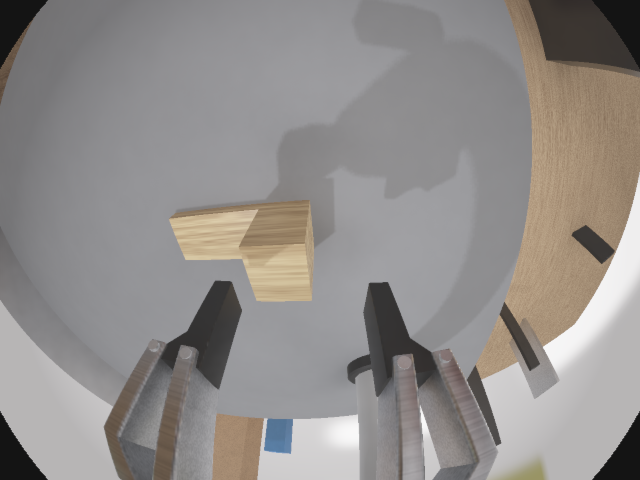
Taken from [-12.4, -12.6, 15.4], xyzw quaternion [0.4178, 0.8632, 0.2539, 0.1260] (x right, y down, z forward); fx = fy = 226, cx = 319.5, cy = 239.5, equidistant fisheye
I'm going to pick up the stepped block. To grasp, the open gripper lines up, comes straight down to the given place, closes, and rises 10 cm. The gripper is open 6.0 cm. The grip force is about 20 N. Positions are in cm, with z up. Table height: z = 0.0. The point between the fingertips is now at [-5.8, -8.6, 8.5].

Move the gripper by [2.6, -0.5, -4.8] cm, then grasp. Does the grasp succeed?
Yes
